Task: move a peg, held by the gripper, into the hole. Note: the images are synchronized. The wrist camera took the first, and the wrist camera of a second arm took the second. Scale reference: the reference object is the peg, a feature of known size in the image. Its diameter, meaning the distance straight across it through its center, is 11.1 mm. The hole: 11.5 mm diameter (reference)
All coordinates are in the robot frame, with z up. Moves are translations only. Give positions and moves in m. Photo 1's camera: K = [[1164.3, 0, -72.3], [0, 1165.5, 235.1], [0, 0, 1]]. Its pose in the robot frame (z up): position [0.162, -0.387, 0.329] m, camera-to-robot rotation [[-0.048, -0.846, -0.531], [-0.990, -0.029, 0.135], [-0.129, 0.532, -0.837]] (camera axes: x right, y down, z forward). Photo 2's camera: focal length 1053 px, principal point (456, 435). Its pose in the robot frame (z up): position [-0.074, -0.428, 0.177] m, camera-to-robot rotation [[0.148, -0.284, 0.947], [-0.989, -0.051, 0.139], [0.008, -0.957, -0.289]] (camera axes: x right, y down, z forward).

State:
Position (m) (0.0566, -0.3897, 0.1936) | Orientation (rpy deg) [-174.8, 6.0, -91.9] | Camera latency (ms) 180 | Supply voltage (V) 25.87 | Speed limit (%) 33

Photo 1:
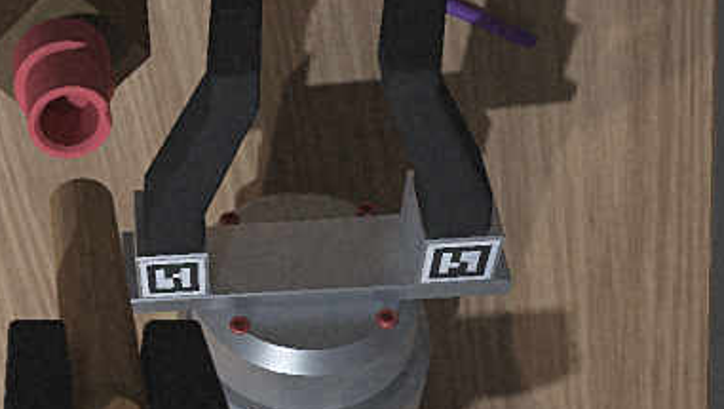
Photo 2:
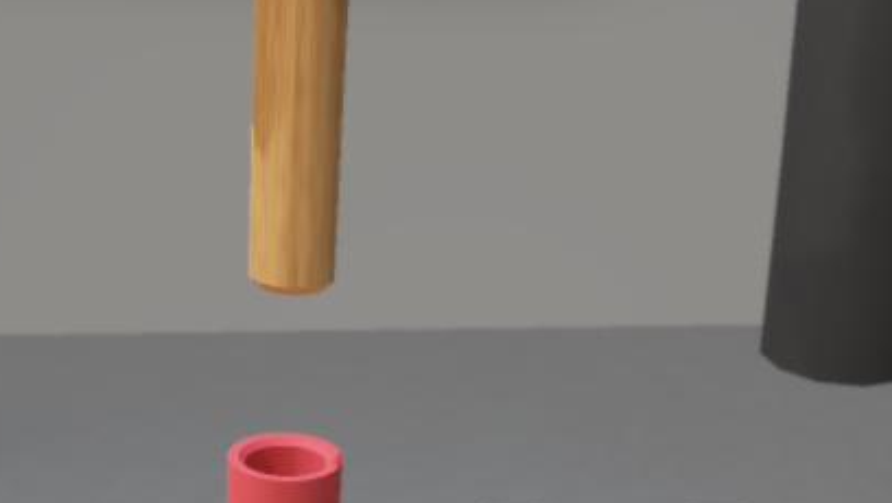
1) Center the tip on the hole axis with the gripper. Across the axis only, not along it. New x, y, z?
(0.0566, -0.3897, 0.1936)
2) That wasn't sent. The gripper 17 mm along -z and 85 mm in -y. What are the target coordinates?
(0.0566, -0.4747, 0.1766)
